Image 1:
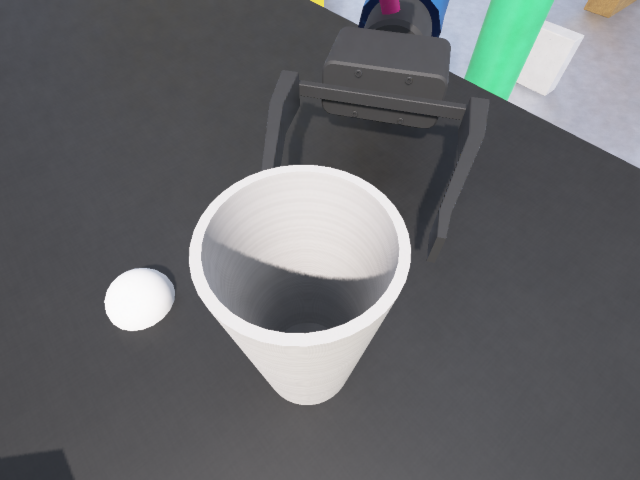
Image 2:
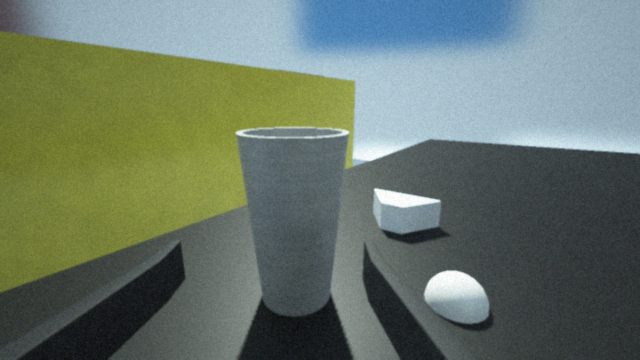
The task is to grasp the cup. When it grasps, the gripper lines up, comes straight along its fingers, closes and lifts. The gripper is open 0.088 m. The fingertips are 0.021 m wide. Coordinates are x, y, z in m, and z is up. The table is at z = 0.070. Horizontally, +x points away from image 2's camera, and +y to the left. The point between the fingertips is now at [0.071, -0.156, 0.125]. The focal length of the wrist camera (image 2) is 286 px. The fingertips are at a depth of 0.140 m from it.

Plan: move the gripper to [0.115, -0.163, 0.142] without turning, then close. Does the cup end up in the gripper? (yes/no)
yes

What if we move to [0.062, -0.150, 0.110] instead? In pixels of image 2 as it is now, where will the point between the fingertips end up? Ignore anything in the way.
[260, 300]

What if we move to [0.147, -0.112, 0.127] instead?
[230, 204]
